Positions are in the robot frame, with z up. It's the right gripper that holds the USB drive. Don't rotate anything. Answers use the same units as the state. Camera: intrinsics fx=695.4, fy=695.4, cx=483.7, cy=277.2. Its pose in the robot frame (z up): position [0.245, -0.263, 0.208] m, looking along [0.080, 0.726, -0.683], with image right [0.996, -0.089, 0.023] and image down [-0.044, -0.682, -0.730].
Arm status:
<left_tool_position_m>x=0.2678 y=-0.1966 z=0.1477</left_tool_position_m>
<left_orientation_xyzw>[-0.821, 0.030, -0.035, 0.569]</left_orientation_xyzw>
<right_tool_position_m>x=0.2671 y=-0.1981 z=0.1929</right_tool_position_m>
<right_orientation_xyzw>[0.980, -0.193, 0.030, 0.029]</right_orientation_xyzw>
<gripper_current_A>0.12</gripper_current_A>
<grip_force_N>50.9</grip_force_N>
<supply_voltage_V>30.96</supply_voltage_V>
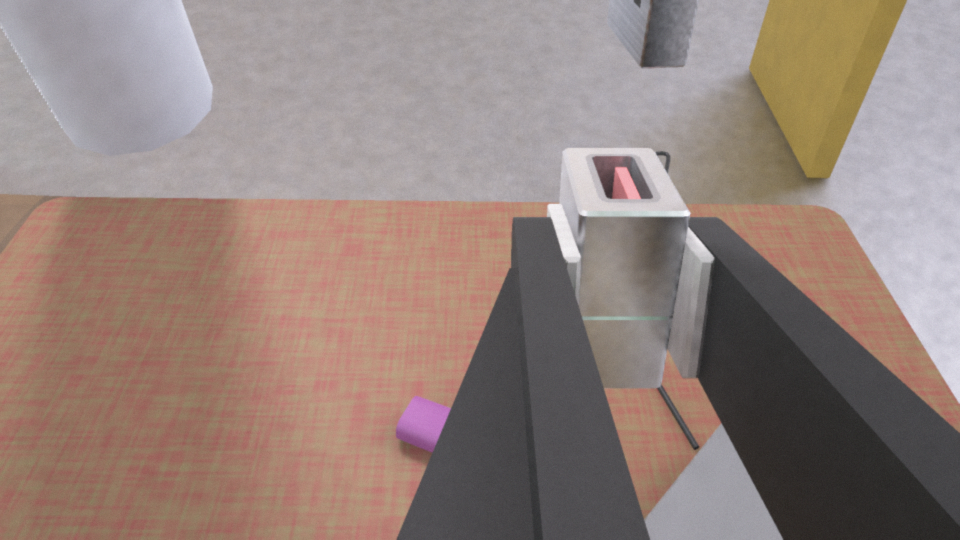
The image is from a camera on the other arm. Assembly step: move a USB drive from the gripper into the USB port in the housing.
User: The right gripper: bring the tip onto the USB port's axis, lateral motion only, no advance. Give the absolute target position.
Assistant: x=0.2674 y=-0.1943 z=0.1921

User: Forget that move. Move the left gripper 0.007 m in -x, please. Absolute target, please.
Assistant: x=0.2608 y=-0.1966 z=0.1477
